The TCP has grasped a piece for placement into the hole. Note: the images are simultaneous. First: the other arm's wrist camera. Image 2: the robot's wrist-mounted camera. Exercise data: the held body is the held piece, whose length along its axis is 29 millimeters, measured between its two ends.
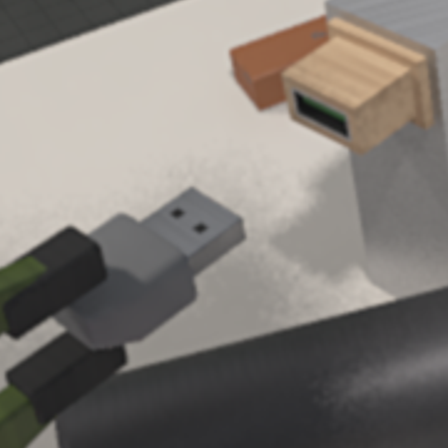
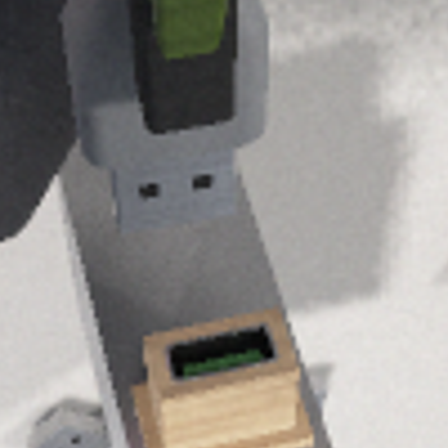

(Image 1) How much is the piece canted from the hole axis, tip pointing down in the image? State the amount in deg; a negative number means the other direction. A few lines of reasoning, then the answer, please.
Tip at (219, 211)
20 mm back along its center line: (117, 284)
If it were straight, that would be at (117, 284)
The difference has a component of 0.0 px up in the image
At about 6.86 px/mm, that's 0.0 / 6.86 = 0.0 mm
Its rear end leans asin(0.0 / 20) = 0° that way
So: 0
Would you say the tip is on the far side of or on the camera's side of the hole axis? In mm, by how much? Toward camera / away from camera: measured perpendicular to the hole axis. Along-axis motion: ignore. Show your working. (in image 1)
Image 1: tip at (219, 211), hole at (321, 114)
Image 2: tip at (174, 209), hole at (220, 353)
Let g be the gap along the axis, d the offset away from image 1's camera, and s the offset downward in image 1
s ≈ 3.3 mm
In image 1 it looks 21.3 mm out along the axis: 0.86 g + 0.5 d = 21.3
In image 2 it looks -4.7 mm across the axis (right is positive): 0.55 d - 0.84 s = -4.7
Solving: g = 26.8 mm, d = -3.5 mm
So: 3.5 mm to the camera's side
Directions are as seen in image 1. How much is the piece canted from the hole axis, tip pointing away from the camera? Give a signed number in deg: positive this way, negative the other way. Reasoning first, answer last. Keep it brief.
Tip at (219, 211)
20 mm back along its center line: (117, 284)
If it were straight, that would be at (117, 284)
The difference has a component of 0.0 px away from the camera
At about 2.45 px/mm, that's 0.0 / 2.45 = 0.0 mm
Its rear end leans asin(0.0 / 20) = 0° that way
So: 0
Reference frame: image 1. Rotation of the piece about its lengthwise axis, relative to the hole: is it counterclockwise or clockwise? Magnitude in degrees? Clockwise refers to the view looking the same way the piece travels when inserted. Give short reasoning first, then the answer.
Across its tip, its midline runs from (193, 195) to (245, 228)
Matched to the hole, that would run from (194, 197) to (245, 227)
So it's rolled about 3° clockwise
So: 3 degrees clockwise
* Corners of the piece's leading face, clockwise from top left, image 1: (191, 184), (243, 217), (247, 239), (196, 206)
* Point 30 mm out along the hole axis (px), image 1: (182, 210)
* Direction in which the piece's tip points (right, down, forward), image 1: [0.68, -0.51, 0.53]
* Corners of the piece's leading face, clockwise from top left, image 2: (112, 202), (227, 182), (236, 216), (119, 236)
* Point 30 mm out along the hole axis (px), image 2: (220, 176)
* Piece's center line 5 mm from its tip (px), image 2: (172, 174)
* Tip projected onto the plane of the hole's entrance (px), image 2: (182, 360)
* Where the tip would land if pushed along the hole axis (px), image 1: (341, 124)
